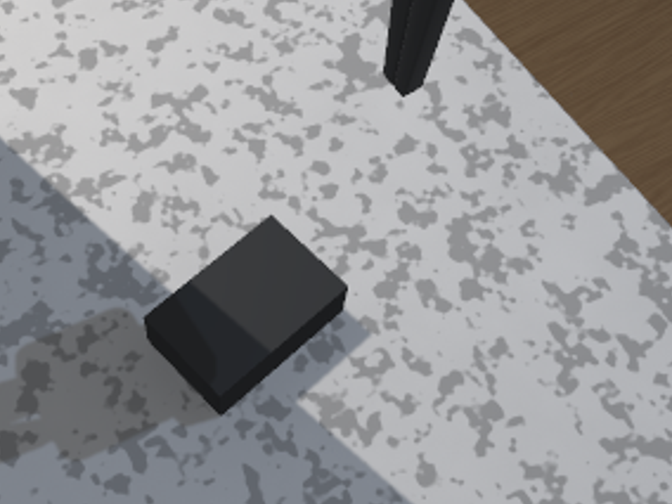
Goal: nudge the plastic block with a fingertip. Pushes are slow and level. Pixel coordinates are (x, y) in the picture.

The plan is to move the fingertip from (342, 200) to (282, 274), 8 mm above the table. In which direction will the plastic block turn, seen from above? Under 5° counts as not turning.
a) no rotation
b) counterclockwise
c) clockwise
a

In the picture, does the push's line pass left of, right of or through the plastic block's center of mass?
Through it

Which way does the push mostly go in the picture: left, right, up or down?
down
